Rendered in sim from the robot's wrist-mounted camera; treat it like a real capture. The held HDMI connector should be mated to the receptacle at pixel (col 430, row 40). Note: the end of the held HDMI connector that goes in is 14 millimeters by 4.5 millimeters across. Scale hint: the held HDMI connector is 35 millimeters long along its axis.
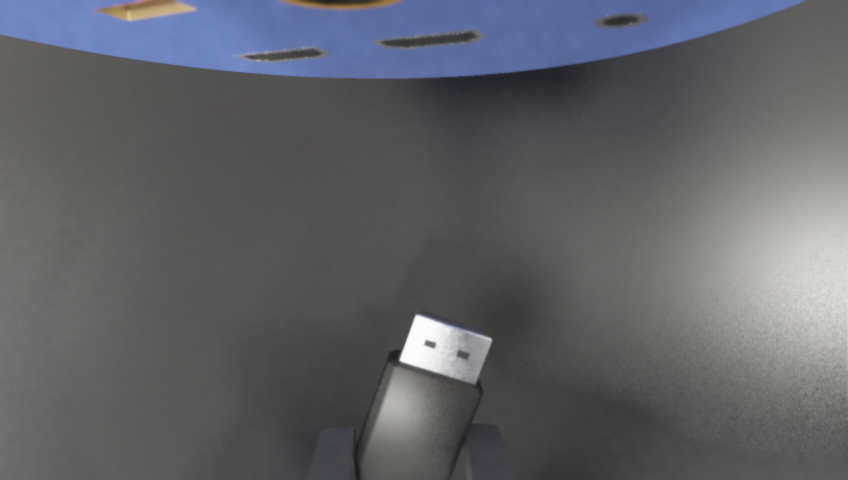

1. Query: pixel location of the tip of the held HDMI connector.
(453, 323)
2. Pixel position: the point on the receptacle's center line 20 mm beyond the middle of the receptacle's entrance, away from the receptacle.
(428, 177)
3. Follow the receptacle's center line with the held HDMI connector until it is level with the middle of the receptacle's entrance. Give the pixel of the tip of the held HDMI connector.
(457, 55)
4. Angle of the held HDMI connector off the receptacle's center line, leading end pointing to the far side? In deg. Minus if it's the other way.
1
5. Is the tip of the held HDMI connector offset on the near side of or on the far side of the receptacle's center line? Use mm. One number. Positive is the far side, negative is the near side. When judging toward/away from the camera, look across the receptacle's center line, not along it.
9.9
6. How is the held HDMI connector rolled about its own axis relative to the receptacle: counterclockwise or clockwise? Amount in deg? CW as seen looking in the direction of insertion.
clockwise, 26°
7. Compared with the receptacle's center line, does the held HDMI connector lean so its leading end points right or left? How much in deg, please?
right, 19°
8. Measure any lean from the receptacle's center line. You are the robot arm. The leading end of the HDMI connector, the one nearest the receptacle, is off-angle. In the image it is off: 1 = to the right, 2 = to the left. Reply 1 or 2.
1
